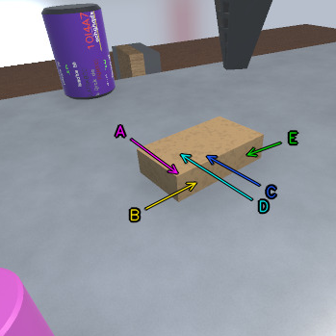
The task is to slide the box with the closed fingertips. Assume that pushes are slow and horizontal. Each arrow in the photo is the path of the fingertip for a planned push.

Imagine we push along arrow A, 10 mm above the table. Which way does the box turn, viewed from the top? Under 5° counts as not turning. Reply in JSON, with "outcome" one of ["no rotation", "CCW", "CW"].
{"outcome": "CCW"}
